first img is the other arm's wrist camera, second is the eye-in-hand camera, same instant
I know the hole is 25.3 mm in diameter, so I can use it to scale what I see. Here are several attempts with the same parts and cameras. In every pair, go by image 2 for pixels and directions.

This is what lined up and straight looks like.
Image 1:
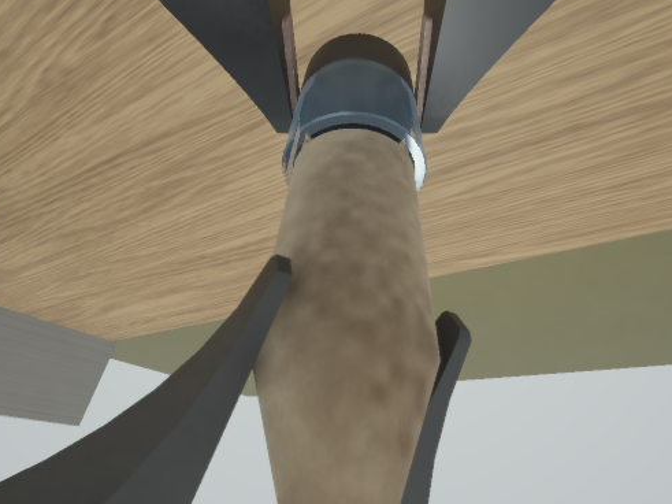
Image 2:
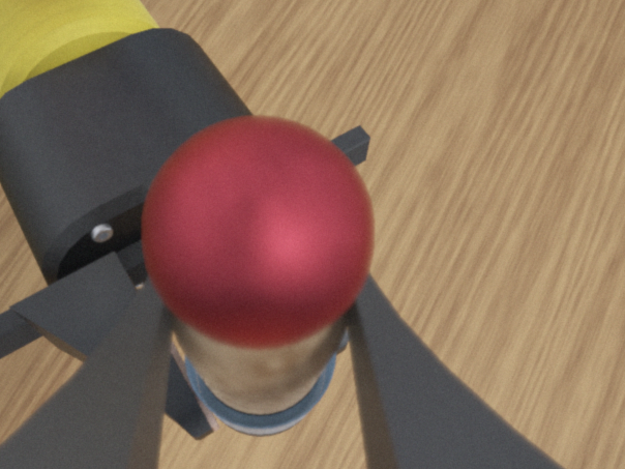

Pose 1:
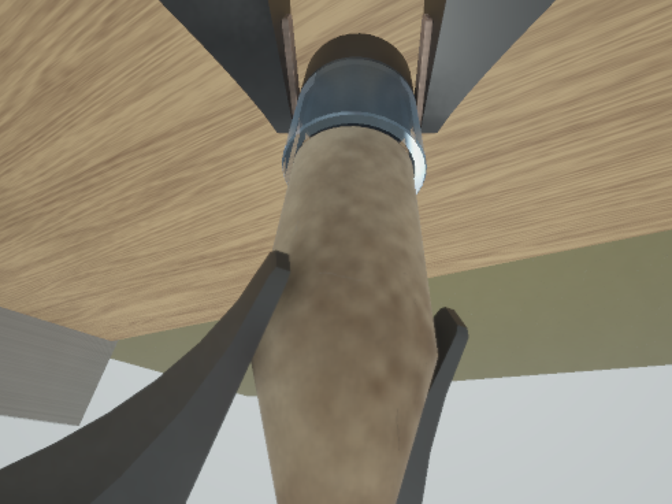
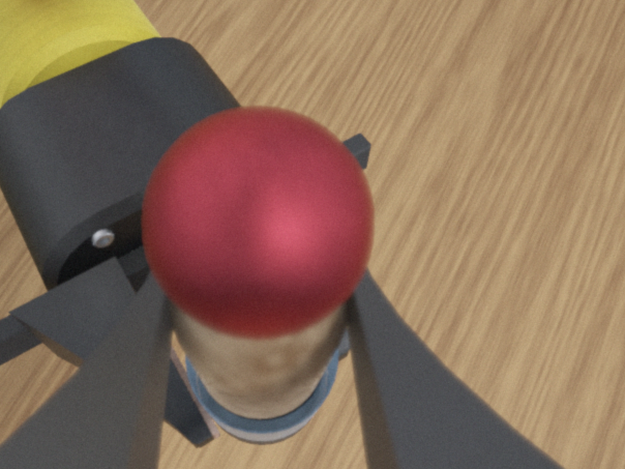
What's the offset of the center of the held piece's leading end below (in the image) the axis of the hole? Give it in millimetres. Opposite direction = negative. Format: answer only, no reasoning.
0.0
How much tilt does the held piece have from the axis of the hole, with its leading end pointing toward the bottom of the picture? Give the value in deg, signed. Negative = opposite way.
0.0
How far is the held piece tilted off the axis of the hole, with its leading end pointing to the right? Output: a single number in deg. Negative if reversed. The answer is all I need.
0.0
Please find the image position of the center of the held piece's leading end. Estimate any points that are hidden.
(260, 352)

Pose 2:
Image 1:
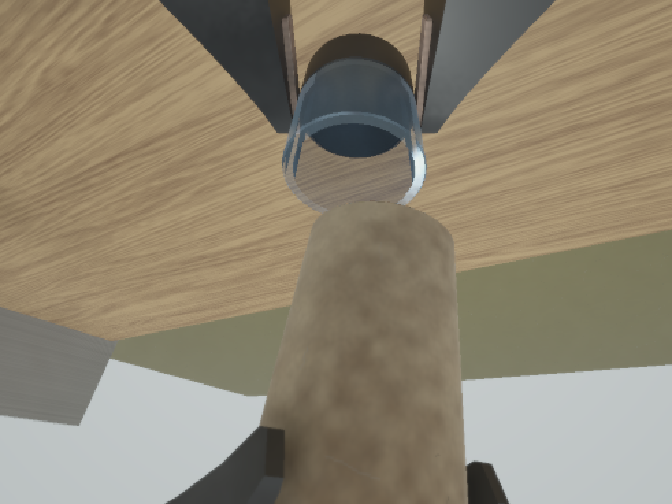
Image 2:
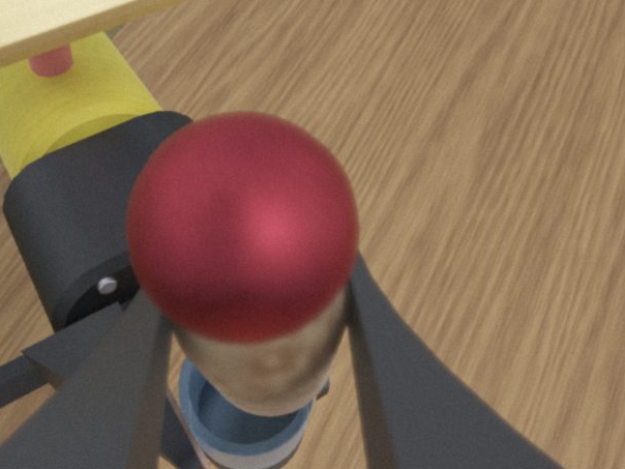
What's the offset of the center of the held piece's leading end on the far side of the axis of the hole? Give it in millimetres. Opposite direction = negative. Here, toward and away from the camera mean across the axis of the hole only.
1.8
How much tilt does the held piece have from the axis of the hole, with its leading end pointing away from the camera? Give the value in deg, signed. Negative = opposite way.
7.4
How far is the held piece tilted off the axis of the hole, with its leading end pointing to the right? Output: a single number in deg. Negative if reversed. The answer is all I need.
3.2
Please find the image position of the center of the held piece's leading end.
(269, 350)

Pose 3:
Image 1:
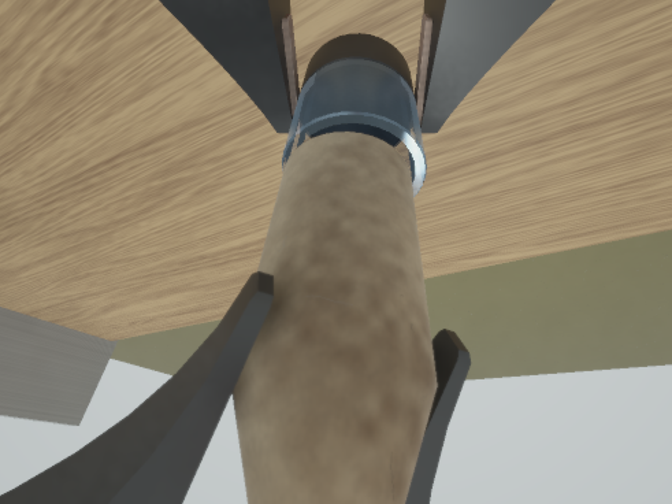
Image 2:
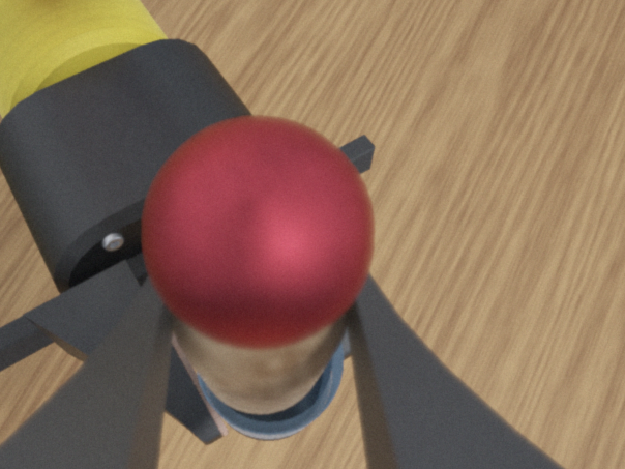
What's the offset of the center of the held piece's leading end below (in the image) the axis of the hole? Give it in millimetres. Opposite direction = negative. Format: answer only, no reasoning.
-0.9
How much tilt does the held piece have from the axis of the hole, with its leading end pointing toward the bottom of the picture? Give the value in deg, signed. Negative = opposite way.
0.0
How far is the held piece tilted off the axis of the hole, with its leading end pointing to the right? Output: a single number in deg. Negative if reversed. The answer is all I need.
0.0
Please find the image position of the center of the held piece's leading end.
(260, 348)

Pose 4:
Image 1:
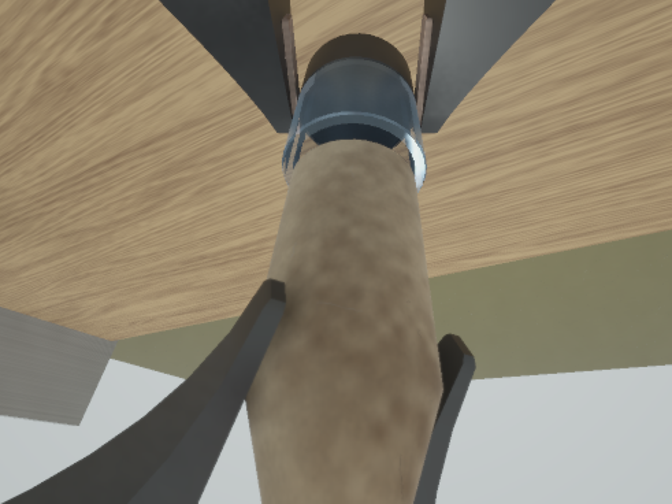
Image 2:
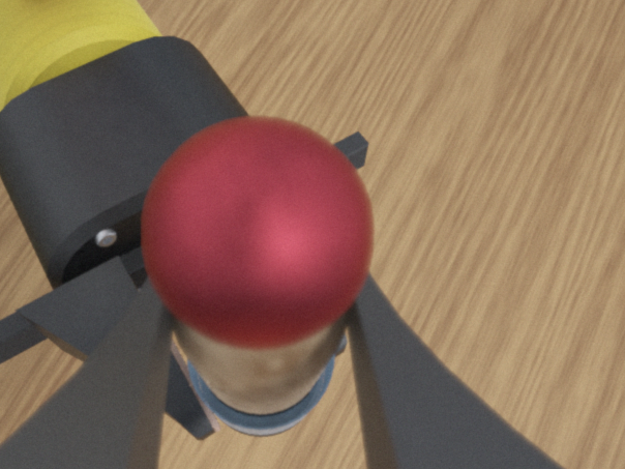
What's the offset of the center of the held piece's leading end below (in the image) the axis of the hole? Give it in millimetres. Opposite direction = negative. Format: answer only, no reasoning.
0.0
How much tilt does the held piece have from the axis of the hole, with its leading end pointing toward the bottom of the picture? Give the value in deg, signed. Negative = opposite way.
-0.1
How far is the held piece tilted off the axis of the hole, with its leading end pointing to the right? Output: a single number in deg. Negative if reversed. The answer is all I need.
0.1
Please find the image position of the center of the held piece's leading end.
(260, 348)
